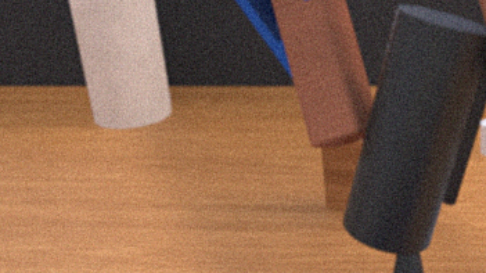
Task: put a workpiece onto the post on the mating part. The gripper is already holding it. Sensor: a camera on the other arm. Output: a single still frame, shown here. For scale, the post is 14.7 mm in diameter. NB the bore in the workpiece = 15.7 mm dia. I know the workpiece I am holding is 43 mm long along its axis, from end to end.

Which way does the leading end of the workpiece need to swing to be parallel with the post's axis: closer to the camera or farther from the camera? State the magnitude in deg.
8° closer
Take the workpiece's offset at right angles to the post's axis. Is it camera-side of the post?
No.
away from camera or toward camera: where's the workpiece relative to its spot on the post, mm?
away from camera, 3.6 mm
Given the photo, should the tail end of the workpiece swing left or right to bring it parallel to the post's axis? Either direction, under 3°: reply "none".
Left
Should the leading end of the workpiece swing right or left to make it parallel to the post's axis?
Right
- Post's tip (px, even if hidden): [408, 250]
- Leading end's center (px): [386, 231]
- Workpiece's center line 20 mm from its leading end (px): [412, 137]
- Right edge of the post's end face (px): [420, 250]
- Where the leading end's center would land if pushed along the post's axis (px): [386, 244]
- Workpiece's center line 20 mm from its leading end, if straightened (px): [385, 130]
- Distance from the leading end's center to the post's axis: 5.5 mm
